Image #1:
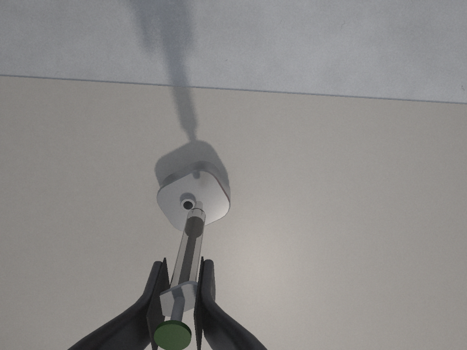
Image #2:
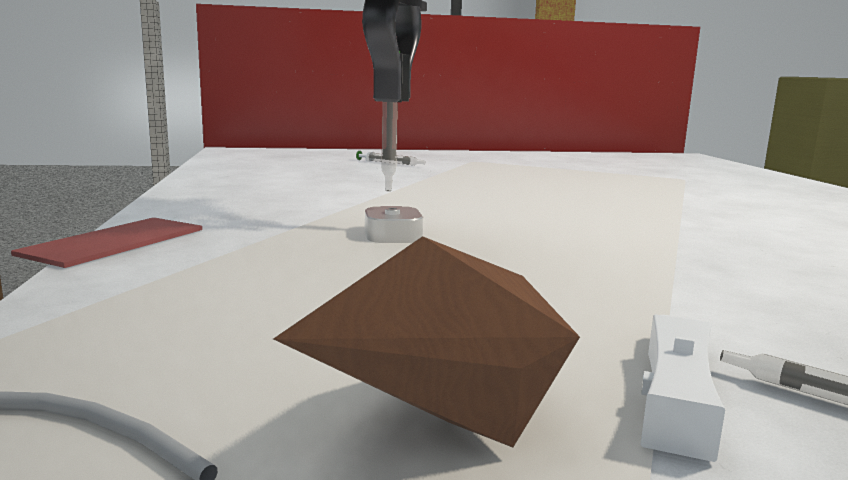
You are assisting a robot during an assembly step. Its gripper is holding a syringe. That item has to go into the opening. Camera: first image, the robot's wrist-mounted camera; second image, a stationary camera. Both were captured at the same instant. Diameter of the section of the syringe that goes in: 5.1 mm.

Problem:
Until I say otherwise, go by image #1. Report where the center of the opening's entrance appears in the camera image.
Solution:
[188, 205]
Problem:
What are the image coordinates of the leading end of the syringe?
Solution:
[198, 204]
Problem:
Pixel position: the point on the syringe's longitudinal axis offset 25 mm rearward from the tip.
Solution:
[194, 229]
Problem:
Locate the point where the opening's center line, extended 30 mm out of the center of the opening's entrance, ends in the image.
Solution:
[180, 234]
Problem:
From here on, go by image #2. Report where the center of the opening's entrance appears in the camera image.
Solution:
[392, 208]
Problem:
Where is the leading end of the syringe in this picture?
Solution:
[388, 190]
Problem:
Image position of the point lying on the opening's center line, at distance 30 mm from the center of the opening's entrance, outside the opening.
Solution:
[393, 160]
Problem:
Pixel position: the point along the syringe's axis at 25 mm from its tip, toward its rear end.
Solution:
[389, 151]
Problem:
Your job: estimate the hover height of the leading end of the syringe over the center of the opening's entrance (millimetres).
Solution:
10
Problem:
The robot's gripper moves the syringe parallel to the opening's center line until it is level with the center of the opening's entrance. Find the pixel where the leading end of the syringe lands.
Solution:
[388, 205]
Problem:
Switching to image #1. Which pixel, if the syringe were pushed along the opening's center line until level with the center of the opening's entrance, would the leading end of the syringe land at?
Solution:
[200, 196]
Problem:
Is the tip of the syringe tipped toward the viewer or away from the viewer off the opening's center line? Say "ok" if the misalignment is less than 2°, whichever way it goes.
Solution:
ok
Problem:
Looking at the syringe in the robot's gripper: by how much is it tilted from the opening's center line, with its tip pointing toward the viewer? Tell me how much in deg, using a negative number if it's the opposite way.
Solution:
0
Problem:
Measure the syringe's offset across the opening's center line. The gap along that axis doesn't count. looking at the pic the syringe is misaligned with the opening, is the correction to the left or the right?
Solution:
to the left
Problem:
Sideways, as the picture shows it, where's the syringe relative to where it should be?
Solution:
Too far right
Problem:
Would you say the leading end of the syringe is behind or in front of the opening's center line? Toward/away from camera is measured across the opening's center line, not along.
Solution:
In front
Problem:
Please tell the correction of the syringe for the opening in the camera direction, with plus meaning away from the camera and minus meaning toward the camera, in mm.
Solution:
+8 mm
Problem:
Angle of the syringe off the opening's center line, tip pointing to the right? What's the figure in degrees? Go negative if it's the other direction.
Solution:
0
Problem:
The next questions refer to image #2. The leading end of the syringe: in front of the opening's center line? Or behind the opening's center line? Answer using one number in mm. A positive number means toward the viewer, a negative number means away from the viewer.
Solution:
-9
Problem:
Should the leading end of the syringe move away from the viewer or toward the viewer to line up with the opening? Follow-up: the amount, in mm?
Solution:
9 mm toward
